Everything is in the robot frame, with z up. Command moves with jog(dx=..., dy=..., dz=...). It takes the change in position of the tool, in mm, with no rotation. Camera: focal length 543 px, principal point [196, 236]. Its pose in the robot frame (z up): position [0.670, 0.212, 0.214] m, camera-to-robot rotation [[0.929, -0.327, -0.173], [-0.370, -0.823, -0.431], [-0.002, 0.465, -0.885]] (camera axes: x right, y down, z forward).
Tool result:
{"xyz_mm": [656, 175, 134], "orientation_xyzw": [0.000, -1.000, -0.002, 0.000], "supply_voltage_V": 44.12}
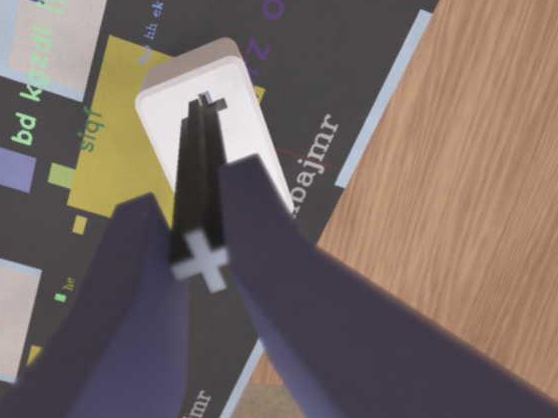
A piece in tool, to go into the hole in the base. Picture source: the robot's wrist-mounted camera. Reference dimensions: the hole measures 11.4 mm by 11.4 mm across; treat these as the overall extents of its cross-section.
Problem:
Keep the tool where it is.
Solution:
jog(dx=0, dy=0, dz=0)

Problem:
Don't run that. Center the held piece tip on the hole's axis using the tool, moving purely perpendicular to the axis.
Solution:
jog(dx=2, dy=-2, dz=0)
